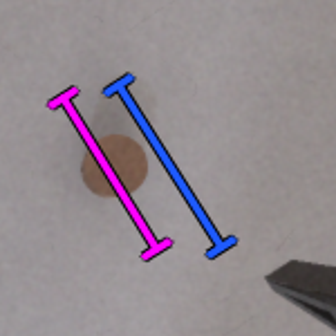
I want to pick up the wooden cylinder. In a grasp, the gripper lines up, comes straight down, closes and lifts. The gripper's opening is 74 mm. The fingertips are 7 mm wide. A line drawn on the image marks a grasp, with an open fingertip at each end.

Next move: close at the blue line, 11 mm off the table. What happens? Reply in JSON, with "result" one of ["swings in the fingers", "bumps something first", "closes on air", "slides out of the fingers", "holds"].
{"result": "closes on air"}
